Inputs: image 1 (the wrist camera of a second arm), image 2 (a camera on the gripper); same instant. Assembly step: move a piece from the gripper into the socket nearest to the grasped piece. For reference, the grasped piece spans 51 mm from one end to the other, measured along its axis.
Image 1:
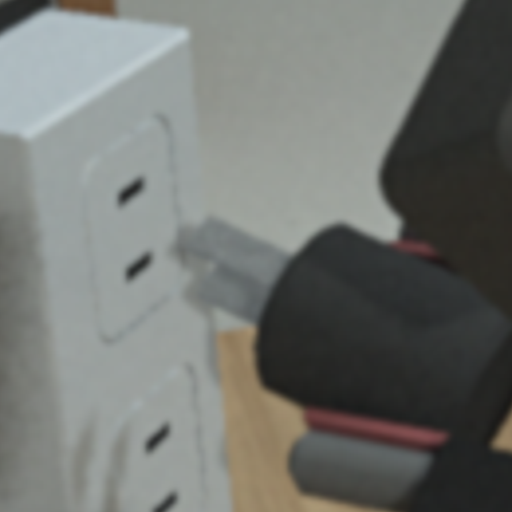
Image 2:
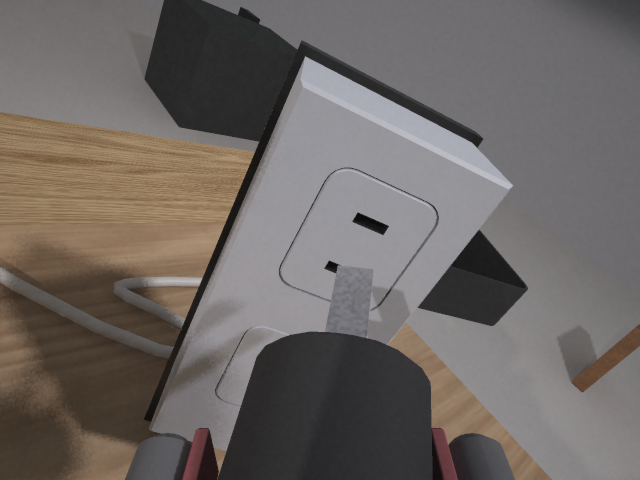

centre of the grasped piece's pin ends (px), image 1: x=201, y=255
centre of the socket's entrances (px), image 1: x=134, y=229
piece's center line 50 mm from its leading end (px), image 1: x=486, y=394
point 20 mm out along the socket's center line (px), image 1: x=250, y=249
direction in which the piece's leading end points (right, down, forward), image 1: [-0.88, -0.40, 0.27]
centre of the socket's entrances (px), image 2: x=355, y=248
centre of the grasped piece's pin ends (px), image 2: x=354, y=291
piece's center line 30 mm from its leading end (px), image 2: x=329, y=460
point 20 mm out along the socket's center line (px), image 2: x=364, y=312
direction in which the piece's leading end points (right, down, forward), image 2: [0.17, -0.67, 0.72]
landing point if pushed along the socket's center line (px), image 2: x=350, y=258
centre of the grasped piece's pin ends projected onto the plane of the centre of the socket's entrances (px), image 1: x=137, y=244
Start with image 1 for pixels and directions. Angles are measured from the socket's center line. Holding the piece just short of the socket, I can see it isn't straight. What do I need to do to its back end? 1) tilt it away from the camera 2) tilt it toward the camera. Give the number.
2
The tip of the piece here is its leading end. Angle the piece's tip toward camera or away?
away
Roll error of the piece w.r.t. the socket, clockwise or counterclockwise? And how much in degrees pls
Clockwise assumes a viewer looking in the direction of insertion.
counterclockwise, 26 degrees
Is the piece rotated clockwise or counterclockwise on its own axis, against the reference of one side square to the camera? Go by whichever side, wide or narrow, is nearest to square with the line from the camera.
clockwise
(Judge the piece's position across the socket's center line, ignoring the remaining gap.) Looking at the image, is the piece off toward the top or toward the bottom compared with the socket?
It's off toward the bottom of the image.
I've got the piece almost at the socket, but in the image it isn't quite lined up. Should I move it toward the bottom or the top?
top
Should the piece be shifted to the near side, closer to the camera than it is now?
Yes
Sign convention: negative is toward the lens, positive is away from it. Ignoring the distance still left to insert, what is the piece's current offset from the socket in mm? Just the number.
1.6
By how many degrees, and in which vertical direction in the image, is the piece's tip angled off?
15° up
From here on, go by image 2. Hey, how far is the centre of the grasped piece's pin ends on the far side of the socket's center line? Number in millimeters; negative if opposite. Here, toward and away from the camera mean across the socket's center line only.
+2.5
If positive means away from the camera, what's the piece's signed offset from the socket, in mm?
+2.5 mm
